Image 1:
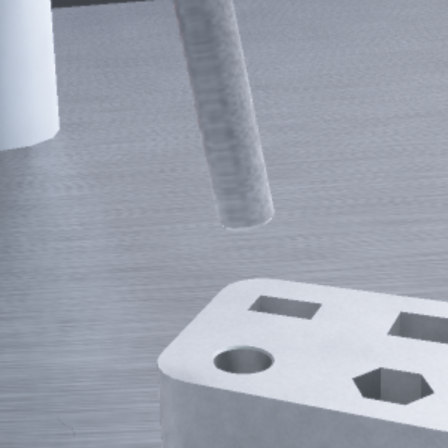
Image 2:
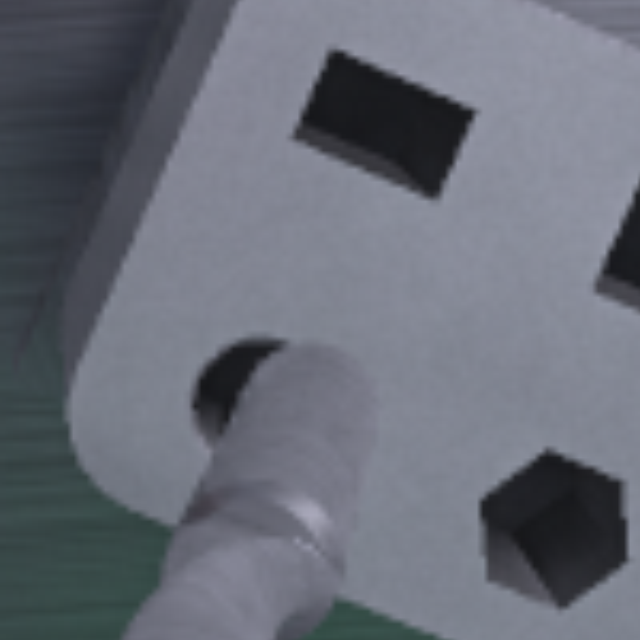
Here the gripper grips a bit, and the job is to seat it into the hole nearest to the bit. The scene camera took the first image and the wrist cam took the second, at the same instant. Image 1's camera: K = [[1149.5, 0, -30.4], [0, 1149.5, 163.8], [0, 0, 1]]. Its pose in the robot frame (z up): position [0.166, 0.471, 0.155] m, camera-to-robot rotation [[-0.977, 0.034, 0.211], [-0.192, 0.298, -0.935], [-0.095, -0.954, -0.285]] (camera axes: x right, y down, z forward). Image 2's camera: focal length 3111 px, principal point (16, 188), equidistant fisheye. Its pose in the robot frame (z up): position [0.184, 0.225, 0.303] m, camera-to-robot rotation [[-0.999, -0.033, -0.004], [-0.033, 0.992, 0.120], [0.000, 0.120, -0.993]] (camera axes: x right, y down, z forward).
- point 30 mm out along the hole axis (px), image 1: (237, 207)

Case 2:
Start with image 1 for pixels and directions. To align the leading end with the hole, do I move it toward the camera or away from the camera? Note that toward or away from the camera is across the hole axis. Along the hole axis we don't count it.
toward

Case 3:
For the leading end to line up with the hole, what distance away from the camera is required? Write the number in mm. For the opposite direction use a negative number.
-5
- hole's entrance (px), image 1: (242, 359)
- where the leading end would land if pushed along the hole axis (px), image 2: (282, 349)
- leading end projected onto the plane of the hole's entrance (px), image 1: (250, 347)
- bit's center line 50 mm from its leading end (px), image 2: (255, 564)
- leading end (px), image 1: (247, 222)
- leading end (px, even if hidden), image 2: (311, 408)
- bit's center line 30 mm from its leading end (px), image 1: (215, 66)

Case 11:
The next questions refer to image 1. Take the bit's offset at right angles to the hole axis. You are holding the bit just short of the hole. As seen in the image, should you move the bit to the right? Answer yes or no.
No
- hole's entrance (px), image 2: (259, 406)
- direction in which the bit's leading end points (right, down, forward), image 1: [0.25, 0.94, 0.25]

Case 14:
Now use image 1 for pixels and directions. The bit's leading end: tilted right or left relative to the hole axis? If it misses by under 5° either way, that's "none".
right

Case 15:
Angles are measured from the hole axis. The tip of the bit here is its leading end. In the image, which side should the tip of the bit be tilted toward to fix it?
Left
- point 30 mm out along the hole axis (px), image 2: (290, 484)

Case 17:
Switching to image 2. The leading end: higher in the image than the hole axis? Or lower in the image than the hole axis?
higher

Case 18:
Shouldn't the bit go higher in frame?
No
